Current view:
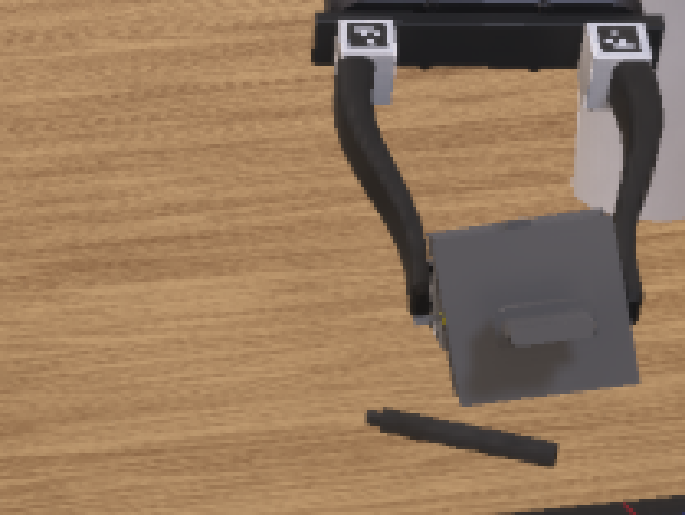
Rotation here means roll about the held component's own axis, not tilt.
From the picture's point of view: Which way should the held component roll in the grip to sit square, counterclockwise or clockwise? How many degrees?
11° clockwise
